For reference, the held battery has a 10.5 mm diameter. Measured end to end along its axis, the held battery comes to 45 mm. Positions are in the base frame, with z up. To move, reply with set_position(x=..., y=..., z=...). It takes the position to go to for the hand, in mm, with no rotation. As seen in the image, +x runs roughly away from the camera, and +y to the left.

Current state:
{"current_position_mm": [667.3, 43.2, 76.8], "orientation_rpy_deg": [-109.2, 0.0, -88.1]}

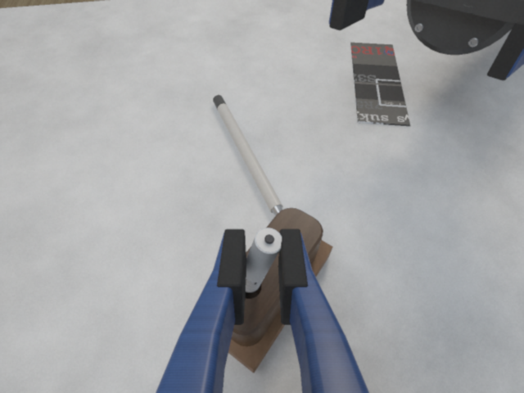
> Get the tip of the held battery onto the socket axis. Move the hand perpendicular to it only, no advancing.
set_position(x=665.9, y=43.2, z=76.8)
